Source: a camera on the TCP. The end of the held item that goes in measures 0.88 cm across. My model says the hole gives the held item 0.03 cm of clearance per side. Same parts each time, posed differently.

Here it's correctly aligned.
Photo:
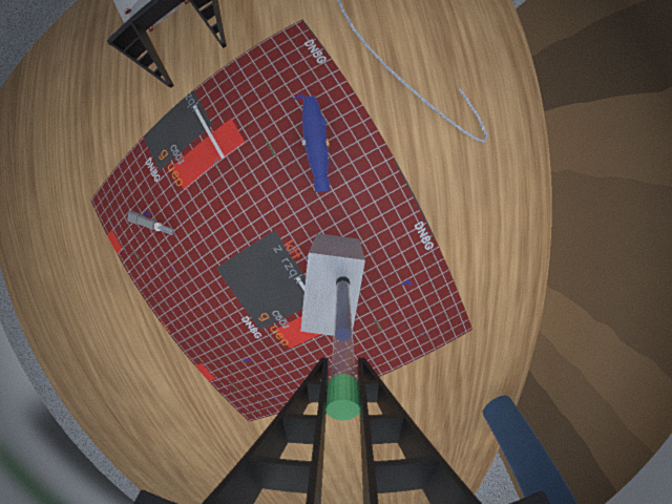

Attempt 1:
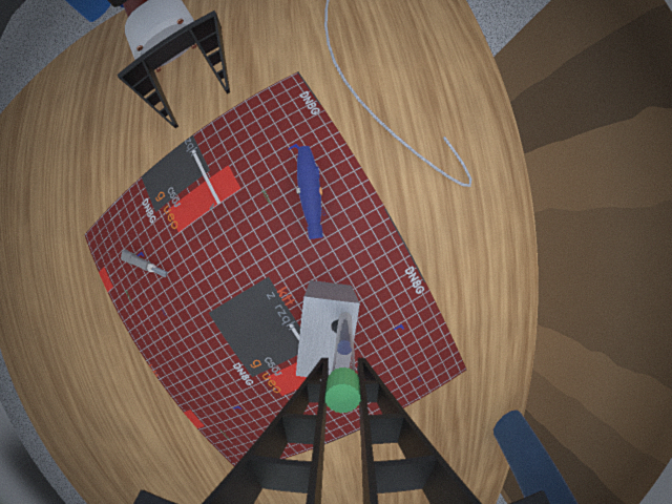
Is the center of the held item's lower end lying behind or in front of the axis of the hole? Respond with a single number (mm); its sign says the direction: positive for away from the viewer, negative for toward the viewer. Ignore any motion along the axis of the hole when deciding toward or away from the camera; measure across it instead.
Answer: -5.6
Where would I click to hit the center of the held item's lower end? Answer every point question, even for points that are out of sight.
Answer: [345, 317]
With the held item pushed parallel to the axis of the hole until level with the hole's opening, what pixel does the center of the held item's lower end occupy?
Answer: [345, 317]
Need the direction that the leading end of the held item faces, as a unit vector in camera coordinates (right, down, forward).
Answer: [0.04, -0.01, 1.00]

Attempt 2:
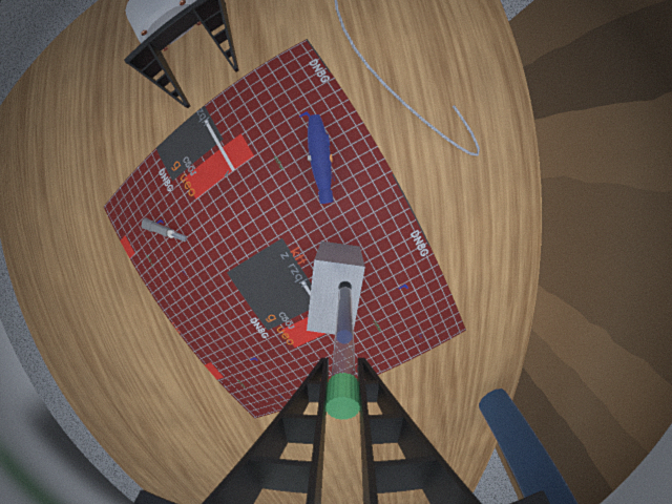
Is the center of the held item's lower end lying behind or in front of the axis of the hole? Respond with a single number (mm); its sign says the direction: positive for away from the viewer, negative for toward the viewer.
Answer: -6.4
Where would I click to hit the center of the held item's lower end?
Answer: [345, 292]
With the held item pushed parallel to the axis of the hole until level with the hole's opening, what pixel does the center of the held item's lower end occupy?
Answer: [344, 279]
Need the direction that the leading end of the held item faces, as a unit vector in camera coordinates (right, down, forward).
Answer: [0.04, -0.22, 0.97]

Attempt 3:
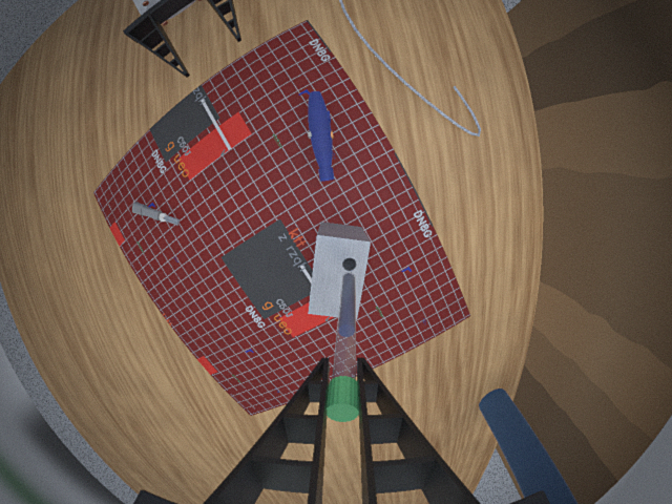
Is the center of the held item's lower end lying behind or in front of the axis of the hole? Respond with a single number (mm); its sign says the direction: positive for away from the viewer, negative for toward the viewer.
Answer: 2.6
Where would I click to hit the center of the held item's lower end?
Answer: [348, 277]
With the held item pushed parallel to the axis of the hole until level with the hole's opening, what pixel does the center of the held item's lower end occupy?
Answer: [347, 268]
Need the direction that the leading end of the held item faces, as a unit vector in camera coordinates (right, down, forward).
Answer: [0.06, -0.35, 0.94]
